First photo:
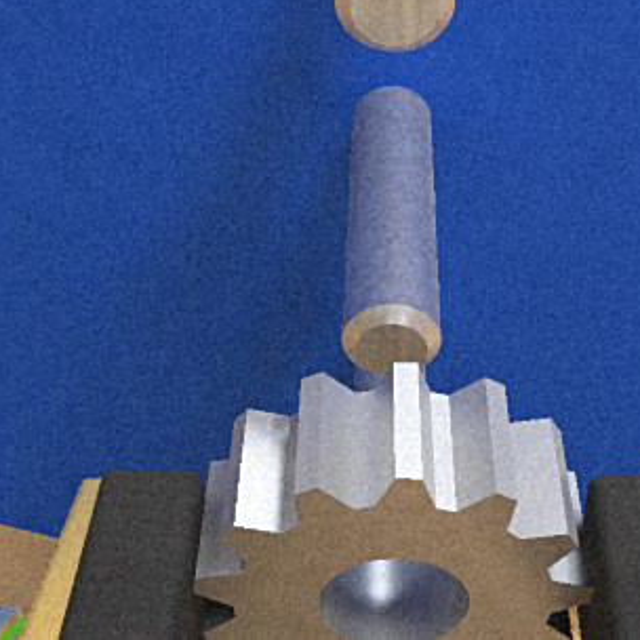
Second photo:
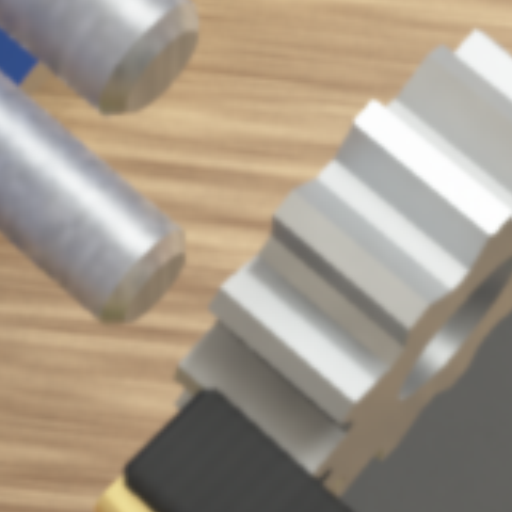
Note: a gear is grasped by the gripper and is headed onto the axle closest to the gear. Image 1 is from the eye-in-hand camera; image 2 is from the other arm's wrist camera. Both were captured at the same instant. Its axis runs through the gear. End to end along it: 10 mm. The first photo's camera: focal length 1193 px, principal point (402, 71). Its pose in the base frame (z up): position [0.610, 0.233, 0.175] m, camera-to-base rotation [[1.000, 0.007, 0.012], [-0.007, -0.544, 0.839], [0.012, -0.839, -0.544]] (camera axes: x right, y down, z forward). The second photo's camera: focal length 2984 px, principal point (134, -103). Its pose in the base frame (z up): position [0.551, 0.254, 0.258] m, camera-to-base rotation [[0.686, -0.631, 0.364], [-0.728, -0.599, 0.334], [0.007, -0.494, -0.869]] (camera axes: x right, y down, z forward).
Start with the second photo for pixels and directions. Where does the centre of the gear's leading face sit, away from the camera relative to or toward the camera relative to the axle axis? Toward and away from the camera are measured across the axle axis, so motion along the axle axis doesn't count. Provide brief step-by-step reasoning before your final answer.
The second photo: leading end at (332, 220), axle at (162, 71)
The first photo: leading end at (391, 488), axle at (391, 350)
Let g be the gap along the axis, d the offset away from the second photo's camera, and s the offset downward in the second photo
s ≈ 0.2 mm
In the second photo it looks 13.2 mm out along the axis: 0.96 g + 0.29 d = 13.2
In the first photo it looks 10.3 mm out along the axis: 0.72 g + 0.65 d + 0.24 s = 10.3
Solving: g = 13.5 mm, d = 0.8 mm
=> Away
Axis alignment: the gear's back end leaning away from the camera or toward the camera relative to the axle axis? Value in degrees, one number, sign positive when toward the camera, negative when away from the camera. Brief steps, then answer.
If it were straight, the gear would be seen about 77° from end-on
It's seen about 79° from end-on
Its back end leans 79 - 77 = 2° away from the camera, so its leading end points toward the camera
=> -2
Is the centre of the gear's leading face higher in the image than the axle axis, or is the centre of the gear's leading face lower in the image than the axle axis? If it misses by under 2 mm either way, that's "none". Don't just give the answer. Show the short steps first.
Leading end at (332, 220), axle at (162, 71)
Gap along the axis ≈ 13.5 mm
Pushed straight on, it lands at (163, 77)
Its miss has a component of 4.1 px down in the image
Scale that way ≈ 16.75 px/mm
Offset = 4.1 / 16.75 = 0.2 mm
=> none
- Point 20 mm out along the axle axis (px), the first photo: (391, 555)
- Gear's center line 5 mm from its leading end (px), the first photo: (392, 546)
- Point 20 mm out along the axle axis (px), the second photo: (417, 287)
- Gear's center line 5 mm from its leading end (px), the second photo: (398, 275)
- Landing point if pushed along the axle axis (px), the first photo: (392, 357)
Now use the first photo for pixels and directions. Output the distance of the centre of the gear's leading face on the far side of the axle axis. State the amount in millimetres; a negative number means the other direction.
0.8
